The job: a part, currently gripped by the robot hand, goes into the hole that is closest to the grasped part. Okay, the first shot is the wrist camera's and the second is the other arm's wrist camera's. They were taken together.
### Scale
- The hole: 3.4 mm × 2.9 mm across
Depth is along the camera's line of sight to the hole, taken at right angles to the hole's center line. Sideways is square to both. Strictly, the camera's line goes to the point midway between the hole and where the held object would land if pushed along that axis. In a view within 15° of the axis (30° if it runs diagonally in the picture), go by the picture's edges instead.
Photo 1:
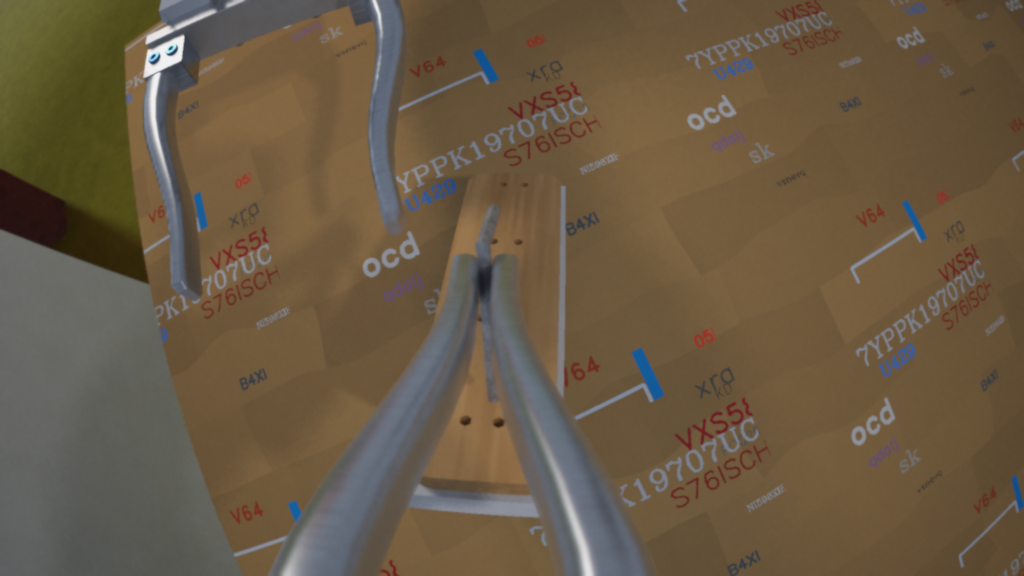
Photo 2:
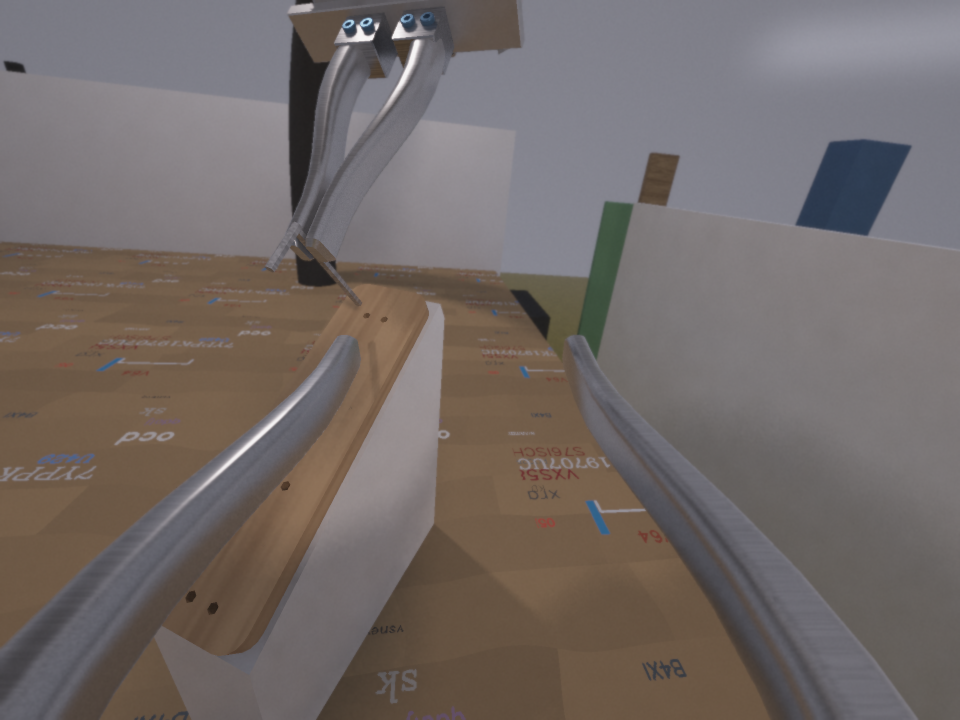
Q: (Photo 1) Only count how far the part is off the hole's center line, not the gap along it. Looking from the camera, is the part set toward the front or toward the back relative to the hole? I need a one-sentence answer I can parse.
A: It is set toward the back.
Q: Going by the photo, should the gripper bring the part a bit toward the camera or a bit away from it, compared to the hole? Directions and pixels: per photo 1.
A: A bit toward the camera, 1.2 mm.
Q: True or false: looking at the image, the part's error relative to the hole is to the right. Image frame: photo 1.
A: False
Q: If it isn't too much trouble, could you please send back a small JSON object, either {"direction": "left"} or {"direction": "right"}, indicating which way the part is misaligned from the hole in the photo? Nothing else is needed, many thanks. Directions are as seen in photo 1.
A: {"direction": "left"}
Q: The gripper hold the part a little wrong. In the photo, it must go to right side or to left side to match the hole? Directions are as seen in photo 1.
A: Right side
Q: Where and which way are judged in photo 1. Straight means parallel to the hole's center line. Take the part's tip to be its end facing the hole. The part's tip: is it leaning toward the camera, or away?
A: toward
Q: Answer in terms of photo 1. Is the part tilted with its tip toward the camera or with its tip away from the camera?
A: It's tilted 9.9° with its tip toward the camera.
